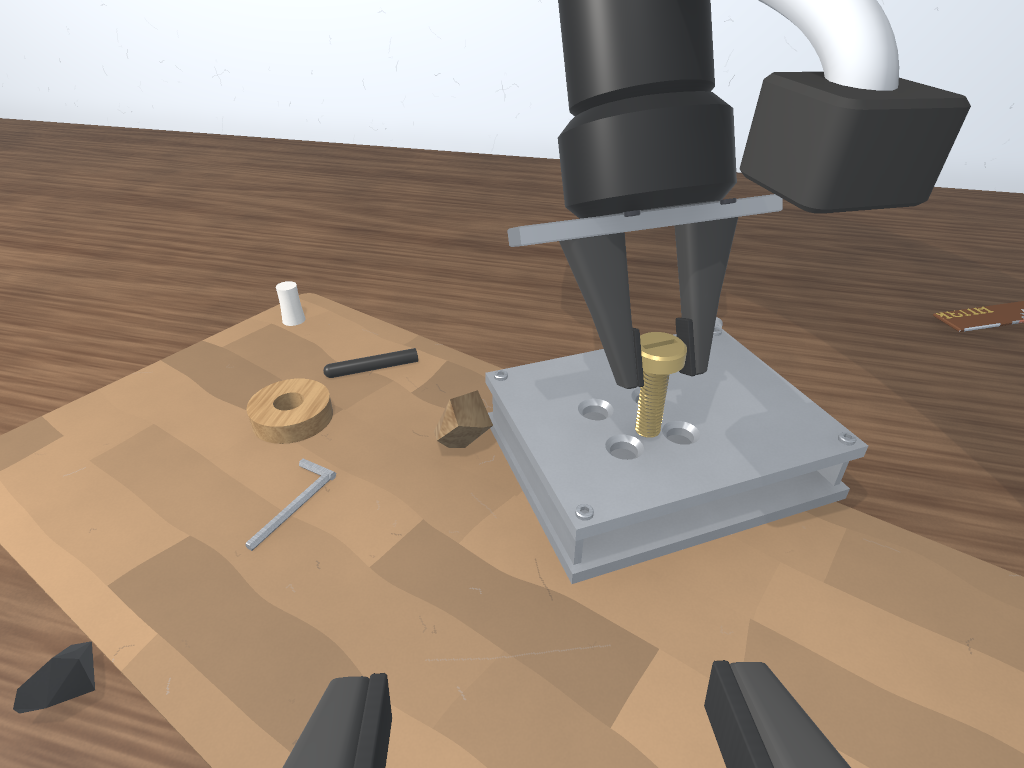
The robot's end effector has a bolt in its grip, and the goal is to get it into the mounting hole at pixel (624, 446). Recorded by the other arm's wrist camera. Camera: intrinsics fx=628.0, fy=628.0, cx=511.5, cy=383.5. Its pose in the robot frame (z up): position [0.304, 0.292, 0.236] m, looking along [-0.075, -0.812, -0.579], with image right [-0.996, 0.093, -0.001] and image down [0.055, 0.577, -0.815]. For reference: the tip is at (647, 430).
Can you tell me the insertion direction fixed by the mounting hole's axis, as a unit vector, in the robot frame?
[0.00, 0.00, -1.00]
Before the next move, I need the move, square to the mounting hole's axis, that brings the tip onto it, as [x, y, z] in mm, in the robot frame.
[10.5, 6.2, 0.0]
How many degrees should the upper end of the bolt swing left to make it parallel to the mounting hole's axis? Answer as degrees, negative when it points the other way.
-1
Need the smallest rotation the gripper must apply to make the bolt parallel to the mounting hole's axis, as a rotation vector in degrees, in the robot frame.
[0, -1, 0]
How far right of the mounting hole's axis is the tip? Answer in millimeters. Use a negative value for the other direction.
7.8
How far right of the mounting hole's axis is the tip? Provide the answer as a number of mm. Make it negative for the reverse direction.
7.8
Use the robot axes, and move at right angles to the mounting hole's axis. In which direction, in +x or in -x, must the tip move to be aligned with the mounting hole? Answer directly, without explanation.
+x
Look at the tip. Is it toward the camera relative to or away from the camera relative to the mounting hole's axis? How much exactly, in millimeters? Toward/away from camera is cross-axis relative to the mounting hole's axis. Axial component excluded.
away, 9.4 mm
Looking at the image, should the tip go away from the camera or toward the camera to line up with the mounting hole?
toward
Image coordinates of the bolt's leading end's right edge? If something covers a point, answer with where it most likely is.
(660, 432)
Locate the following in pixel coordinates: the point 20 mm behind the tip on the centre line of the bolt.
(653, 388)
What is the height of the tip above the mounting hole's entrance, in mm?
2.3 mm
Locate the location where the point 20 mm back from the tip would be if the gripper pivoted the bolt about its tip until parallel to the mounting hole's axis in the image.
(654, 388)
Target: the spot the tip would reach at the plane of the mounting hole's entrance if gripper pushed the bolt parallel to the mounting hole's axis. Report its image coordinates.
(646, 434)
